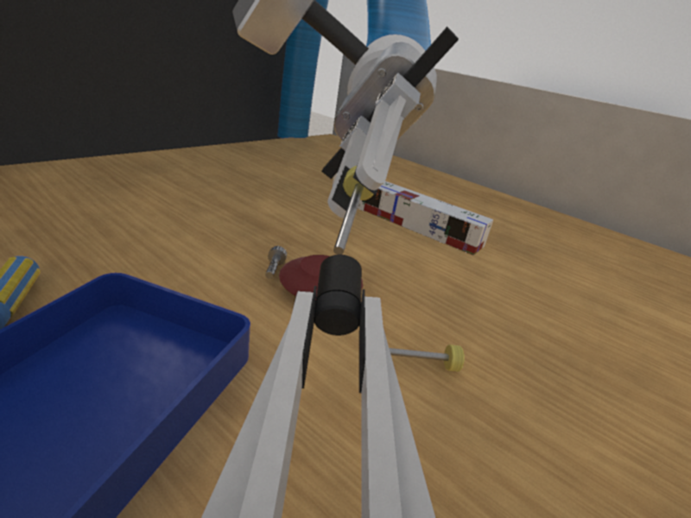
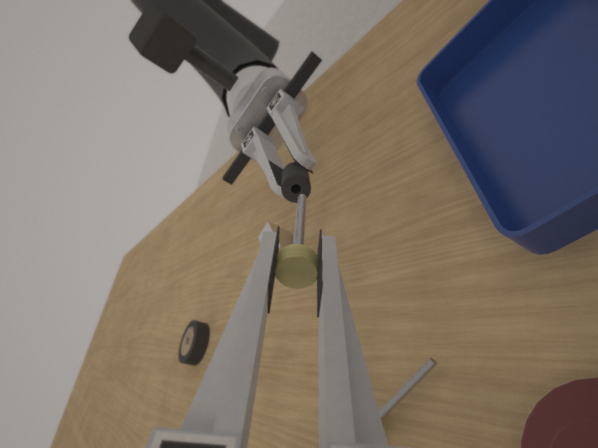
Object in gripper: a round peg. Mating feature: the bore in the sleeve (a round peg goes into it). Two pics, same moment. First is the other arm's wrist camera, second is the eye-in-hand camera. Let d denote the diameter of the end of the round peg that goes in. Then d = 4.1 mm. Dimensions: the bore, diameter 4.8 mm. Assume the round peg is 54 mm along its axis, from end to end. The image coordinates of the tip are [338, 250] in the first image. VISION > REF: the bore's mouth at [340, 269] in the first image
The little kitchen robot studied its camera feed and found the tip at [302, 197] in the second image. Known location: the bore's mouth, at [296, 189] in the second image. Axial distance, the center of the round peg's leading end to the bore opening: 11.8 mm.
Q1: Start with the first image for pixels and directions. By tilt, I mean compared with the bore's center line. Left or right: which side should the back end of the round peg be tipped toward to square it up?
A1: Left
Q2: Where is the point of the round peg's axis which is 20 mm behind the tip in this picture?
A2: [348, 220]
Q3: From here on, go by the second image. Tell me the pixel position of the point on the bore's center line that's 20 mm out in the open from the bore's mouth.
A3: [297, 204]
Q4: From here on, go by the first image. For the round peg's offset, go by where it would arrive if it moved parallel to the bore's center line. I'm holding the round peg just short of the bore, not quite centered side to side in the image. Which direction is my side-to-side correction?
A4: Rightward.
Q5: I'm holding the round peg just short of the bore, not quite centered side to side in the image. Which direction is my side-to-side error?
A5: Leftward.
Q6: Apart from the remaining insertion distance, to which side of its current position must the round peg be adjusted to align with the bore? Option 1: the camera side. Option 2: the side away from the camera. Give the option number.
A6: 1
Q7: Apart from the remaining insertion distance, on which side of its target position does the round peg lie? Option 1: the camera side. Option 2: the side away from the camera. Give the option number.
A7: 2
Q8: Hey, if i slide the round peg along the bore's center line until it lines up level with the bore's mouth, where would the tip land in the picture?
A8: [336, 272]
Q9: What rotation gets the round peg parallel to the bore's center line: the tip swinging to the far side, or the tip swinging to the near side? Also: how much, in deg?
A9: 1° to the far side
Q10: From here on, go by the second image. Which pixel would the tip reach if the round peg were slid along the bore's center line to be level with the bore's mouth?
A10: [301, 189]
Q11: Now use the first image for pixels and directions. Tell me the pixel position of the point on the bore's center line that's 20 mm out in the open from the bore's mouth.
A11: [343, 233]
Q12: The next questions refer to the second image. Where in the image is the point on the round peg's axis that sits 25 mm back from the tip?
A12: [299, 227]
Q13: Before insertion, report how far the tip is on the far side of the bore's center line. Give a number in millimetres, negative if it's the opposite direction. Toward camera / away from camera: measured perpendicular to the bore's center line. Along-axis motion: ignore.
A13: 0
